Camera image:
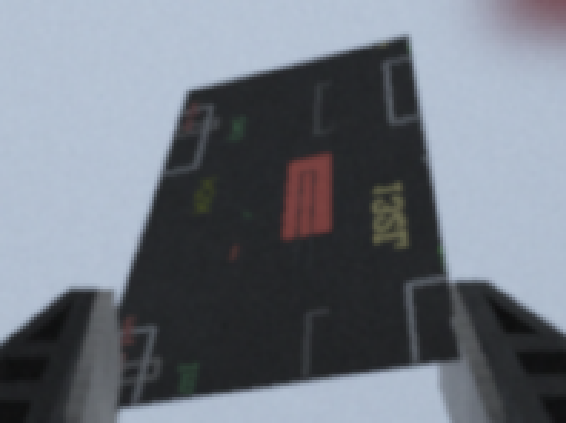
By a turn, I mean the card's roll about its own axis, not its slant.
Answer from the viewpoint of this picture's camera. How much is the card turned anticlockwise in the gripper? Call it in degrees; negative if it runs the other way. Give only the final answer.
+17.0

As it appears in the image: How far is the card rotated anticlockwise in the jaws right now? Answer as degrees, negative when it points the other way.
+17.0

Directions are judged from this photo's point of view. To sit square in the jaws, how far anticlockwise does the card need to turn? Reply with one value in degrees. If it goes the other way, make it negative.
-17.0

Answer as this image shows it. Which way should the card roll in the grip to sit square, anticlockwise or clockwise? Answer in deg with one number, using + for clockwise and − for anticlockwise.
+17.0
